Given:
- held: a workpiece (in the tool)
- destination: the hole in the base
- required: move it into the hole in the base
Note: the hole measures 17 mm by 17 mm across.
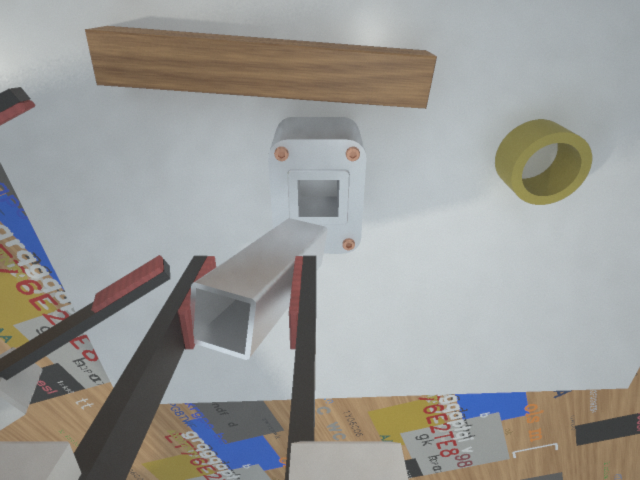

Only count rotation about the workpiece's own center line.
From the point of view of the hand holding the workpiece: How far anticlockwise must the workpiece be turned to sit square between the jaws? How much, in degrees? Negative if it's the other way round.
9
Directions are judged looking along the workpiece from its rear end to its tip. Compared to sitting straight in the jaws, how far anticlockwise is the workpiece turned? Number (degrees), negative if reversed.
-9
